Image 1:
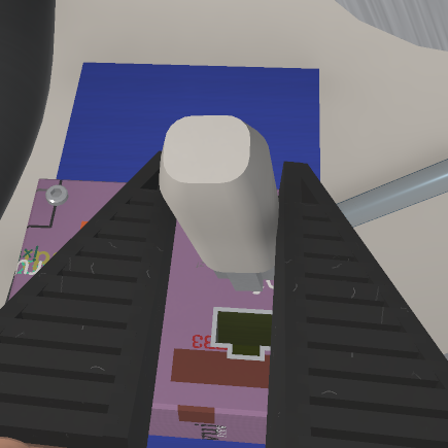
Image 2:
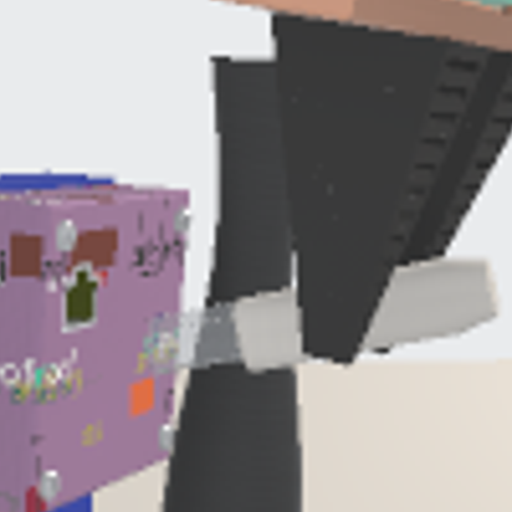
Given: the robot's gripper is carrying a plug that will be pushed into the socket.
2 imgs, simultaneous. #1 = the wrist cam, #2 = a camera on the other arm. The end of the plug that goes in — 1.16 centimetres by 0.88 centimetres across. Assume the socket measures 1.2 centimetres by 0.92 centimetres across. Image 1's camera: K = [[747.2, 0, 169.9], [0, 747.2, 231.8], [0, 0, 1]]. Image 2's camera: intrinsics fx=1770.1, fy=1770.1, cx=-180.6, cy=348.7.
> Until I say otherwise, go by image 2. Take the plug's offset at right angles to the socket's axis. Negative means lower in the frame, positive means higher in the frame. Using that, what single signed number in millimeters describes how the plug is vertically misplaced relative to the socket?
-6.6 mm
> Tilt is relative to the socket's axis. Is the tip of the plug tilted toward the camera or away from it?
toward
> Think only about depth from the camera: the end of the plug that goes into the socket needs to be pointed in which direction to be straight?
Away from the camera
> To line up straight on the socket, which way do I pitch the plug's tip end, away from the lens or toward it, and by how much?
Away from the lens, 4°
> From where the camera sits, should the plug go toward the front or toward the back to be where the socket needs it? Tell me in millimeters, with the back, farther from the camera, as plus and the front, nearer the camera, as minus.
-1.0 mm
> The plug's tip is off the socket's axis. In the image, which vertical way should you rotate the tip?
Up
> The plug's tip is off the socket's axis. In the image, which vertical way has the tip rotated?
Down
